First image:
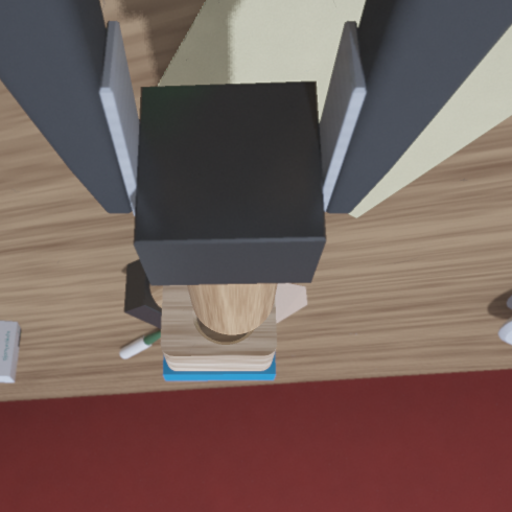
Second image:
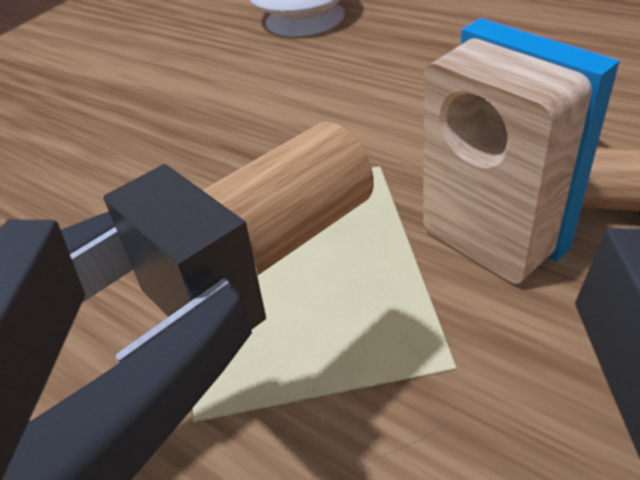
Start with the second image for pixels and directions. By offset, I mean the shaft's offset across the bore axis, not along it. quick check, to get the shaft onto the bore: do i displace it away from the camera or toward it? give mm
away from the camera, 15.1 mm
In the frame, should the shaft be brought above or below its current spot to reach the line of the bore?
Below
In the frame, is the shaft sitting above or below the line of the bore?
Above
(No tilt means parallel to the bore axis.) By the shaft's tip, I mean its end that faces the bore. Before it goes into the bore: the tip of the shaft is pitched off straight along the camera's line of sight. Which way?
Away from the lens
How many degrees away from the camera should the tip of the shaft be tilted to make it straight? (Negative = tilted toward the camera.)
-4°
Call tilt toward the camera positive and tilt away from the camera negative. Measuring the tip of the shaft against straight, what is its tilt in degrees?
-4°
